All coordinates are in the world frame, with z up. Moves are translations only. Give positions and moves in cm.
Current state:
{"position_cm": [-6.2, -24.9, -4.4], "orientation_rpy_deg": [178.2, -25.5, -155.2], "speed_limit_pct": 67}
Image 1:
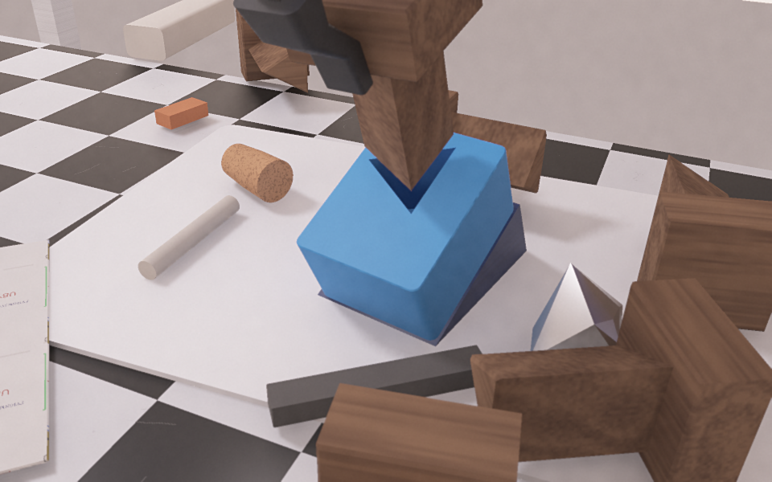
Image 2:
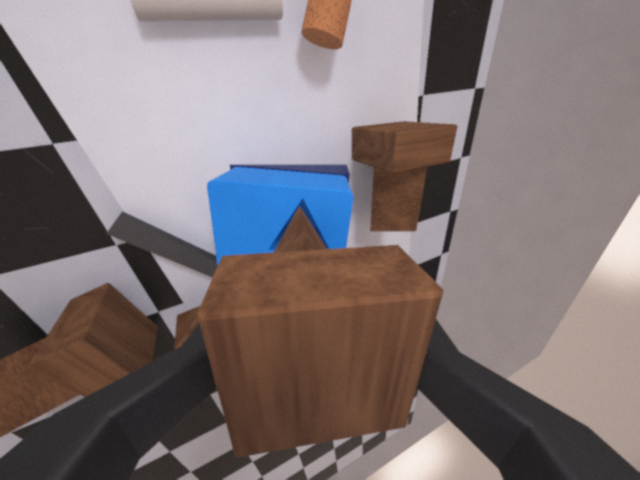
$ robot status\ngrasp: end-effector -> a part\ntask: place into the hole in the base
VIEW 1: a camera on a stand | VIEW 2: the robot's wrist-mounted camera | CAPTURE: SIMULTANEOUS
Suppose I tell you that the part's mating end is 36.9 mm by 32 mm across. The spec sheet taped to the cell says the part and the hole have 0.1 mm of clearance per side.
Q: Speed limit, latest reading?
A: 67%
